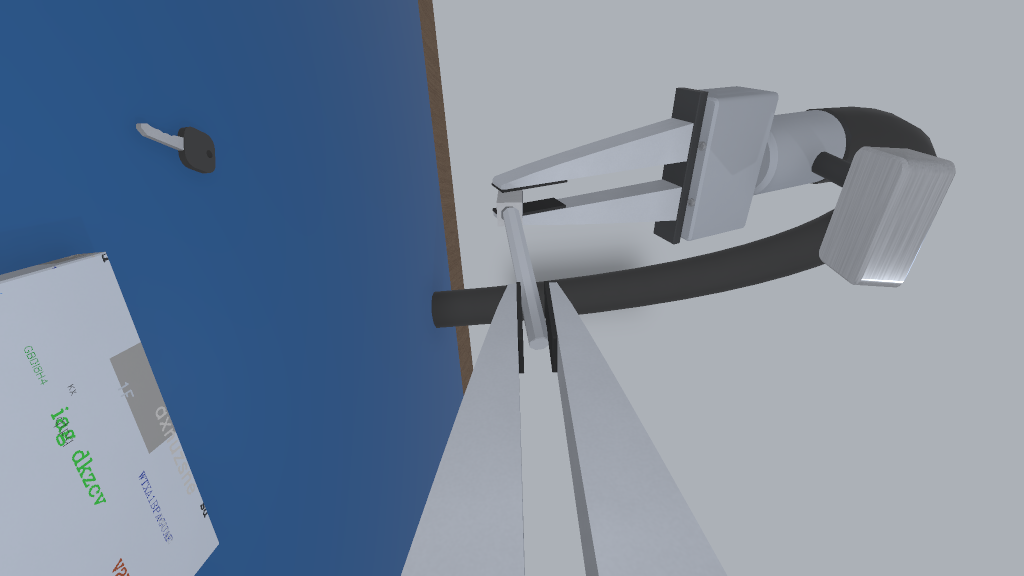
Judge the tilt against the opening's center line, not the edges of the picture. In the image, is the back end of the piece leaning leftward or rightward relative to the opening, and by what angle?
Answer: Rightward, 11°

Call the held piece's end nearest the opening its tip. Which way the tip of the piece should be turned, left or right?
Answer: It should be turned to the right.

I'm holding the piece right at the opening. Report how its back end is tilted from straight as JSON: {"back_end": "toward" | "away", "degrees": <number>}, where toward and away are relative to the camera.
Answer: {"back_end": "away", "degrees": 16}

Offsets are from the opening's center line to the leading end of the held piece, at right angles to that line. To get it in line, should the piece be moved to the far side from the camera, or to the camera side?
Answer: To the far side from the camera, 5.9 mm.

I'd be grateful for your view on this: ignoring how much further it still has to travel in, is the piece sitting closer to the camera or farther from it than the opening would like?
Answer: closer
